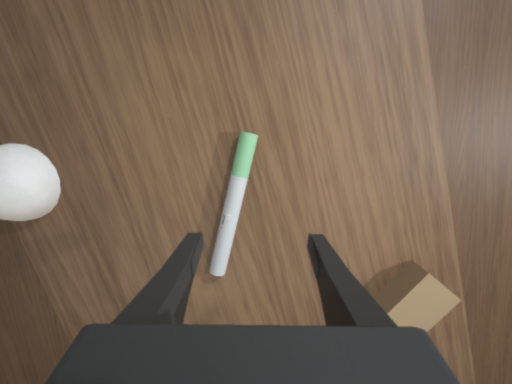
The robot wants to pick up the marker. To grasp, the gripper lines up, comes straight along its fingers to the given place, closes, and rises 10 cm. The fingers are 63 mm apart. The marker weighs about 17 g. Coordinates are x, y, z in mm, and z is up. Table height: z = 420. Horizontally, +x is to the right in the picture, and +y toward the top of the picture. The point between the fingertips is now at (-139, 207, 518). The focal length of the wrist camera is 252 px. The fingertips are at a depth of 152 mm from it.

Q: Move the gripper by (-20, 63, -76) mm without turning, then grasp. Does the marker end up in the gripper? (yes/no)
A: no
